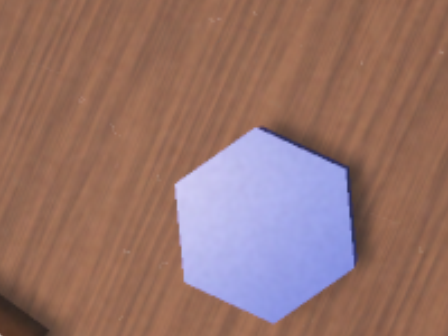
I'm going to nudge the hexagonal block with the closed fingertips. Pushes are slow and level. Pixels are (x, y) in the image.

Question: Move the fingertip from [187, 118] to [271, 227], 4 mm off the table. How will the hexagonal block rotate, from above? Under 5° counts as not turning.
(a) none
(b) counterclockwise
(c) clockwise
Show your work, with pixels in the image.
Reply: In the image, it goes mostly down.
The center of mass is at [268, 223].
The push's line passes through the center of mass.
Pushing down, through the center of mass, slides it with almost no turn.
Answer: a
